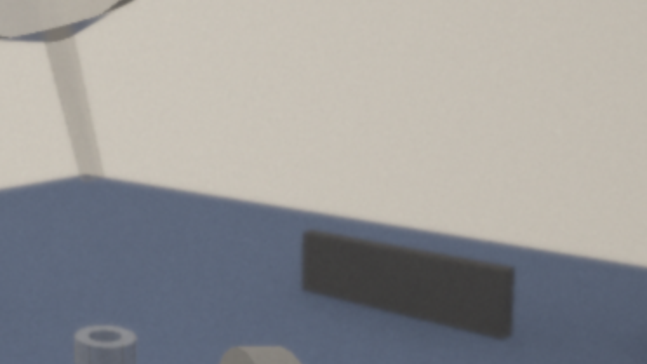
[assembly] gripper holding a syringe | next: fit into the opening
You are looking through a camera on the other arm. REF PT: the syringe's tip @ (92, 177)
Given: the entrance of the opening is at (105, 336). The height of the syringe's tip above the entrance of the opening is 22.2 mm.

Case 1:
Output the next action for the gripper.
Swing the syringe's rear end 12 degrees to the right and 8 degrees away from the viewer, pivoting on its tip. Shift the syringe 1.5 mm to the right and 0.8 mm toward the viewer. Then push it straight in.
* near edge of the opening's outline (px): (105, 342)
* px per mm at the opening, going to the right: 7.3
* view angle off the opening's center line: 70 degrees
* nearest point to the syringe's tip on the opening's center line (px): (103, 178)
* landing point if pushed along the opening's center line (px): (94, 333)
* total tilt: 15 degrees
